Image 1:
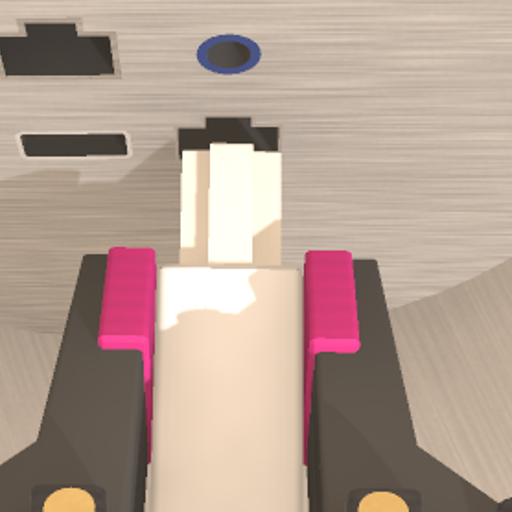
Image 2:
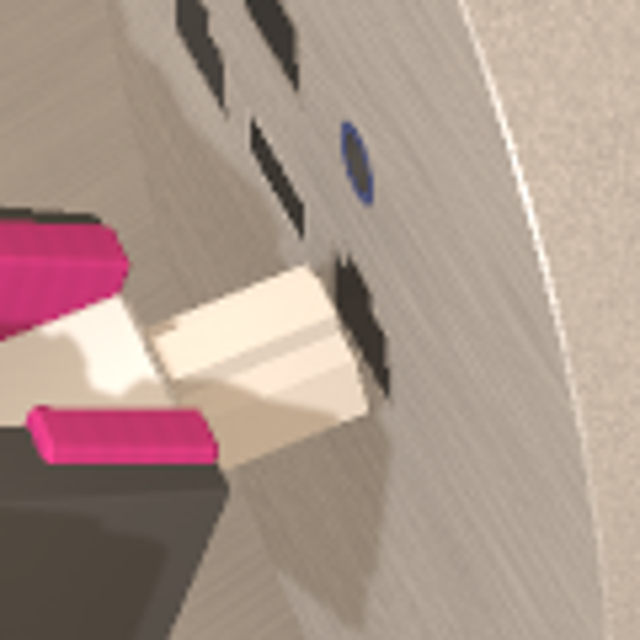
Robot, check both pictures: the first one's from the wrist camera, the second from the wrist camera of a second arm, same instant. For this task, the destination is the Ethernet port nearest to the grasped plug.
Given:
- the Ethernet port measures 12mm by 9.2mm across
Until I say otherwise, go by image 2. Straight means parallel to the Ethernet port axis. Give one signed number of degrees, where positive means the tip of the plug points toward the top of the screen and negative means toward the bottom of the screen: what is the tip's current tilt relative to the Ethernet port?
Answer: 5

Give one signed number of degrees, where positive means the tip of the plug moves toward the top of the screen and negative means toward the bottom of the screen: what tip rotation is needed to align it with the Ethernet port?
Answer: -5

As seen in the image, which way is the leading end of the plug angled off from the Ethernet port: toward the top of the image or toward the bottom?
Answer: top

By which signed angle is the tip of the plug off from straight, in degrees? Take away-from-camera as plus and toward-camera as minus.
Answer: -8°

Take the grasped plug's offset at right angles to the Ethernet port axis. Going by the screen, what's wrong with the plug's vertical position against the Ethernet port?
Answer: It's low
